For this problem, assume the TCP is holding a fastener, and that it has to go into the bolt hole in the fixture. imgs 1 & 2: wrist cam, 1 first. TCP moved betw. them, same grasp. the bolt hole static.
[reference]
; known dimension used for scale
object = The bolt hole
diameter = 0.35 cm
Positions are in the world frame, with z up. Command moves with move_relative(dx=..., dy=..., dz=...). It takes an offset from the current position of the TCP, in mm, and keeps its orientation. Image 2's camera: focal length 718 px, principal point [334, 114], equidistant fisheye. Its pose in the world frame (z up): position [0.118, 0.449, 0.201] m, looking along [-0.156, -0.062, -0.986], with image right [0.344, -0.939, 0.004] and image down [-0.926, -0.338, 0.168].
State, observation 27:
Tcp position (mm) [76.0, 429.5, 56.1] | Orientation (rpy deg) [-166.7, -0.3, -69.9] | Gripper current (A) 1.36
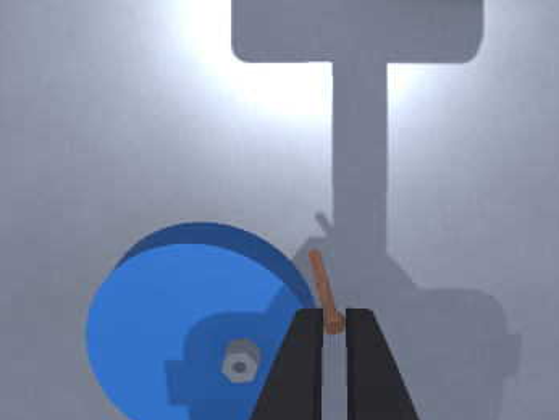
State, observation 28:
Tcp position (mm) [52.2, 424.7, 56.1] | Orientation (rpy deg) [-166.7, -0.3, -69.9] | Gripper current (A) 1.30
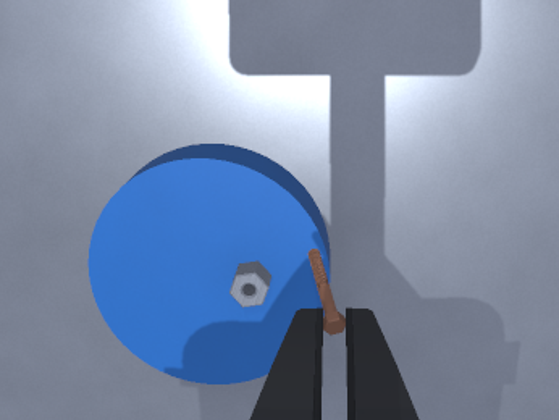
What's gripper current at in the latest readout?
1.30 A

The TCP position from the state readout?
[52.2, 424.7, 56.1]

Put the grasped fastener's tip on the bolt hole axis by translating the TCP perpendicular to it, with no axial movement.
move_relative(dx=-18.8, dy=11.6, dz=0.0)
